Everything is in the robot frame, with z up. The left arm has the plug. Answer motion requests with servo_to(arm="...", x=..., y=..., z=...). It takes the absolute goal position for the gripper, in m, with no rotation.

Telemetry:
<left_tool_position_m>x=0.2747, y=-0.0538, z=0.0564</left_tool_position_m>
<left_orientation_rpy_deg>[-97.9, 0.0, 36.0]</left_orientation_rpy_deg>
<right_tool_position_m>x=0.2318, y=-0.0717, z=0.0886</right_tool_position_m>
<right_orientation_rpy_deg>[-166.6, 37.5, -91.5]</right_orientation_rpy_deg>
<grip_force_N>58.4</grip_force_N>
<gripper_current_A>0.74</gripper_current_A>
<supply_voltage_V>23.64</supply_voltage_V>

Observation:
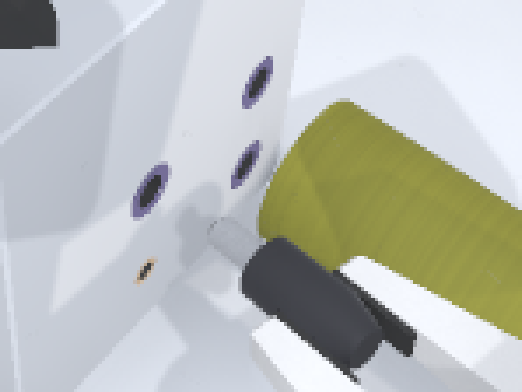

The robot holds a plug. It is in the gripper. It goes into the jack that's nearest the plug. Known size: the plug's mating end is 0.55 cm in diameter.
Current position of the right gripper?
x=0.2318, y=-0.0717, z=0.0886
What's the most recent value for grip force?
58.4 N
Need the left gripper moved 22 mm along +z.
servo_to(arm="left", x=0.2747, y=-0.0538, z=0.0784)
